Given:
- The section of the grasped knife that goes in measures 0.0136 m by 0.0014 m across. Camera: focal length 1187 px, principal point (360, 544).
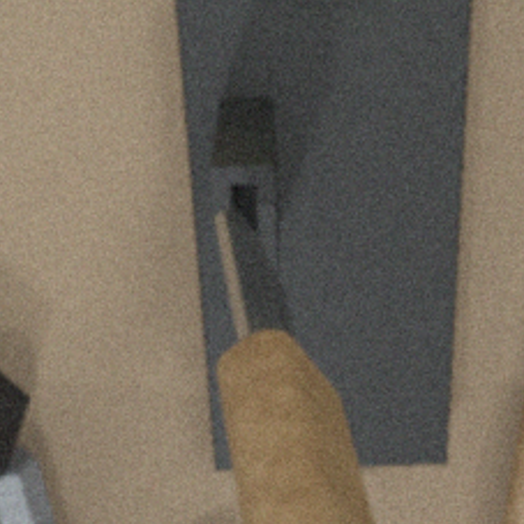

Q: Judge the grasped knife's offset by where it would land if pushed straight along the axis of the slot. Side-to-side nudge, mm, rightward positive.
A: 0.6 mm
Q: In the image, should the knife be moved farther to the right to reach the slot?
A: Yes
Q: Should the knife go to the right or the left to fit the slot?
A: It should go to the right.
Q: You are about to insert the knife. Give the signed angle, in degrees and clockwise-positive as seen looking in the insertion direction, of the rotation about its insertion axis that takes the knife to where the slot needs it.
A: +32°
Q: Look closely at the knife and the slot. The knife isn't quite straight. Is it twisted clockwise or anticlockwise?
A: anticlockwise
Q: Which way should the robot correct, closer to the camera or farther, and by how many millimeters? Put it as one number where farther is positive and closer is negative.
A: +4.4 mm
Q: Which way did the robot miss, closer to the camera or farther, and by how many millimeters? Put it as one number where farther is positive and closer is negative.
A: -4.4 mm
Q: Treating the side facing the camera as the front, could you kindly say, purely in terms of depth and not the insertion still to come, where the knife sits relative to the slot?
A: In front of it
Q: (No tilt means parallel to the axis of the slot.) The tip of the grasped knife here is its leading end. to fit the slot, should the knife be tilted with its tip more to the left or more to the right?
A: right
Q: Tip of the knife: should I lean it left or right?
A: Right.
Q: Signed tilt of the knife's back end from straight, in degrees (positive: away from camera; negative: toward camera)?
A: +8°
